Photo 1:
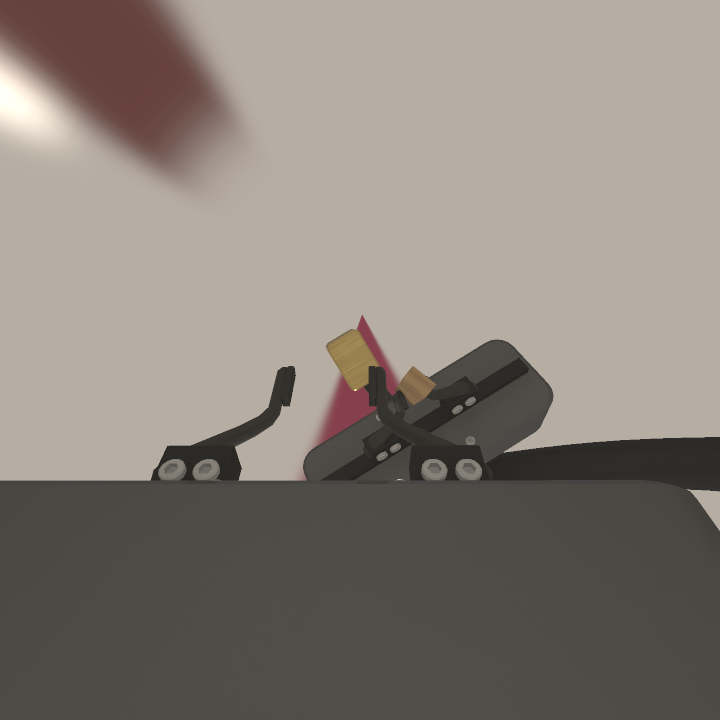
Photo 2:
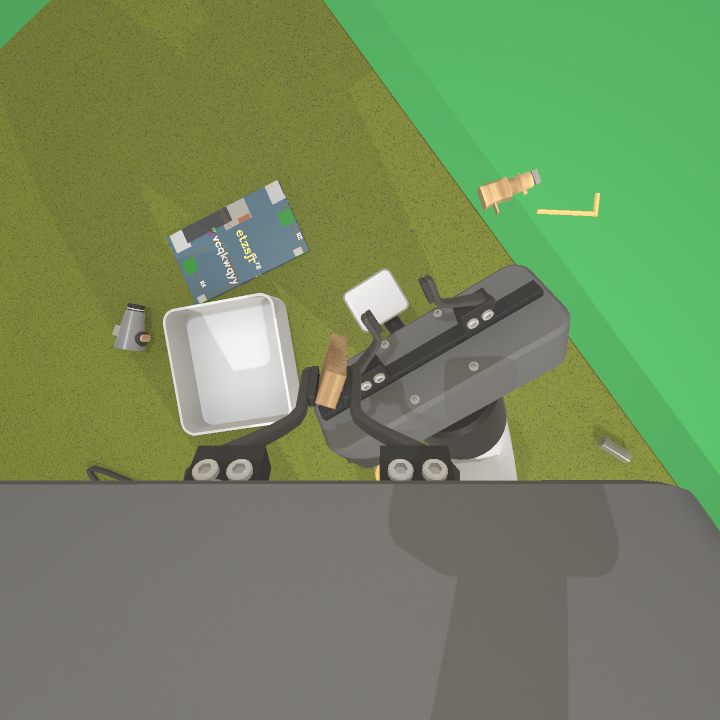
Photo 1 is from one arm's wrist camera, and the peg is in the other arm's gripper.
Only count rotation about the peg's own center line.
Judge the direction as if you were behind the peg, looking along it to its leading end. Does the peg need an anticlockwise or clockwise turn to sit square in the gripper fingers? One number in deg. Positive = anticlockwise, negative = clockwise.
19
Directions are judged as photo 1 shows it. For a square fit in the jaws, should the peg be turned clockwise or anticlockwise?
clockwise
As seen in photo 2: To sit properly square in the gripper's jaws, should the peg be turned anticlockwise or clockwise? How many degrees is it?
19 deg anticlockwise
